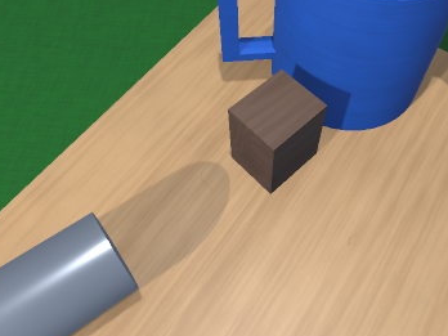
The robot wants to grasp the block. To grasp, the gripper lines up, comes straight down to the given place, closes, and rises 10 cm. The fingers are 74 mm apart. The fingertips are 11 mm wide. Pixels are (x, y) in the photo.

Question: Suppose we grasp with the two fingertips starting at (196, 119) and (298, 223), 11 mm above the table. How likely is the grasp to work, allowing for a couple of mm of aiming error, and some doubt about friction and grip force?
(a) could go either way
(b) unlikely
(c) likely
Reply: a
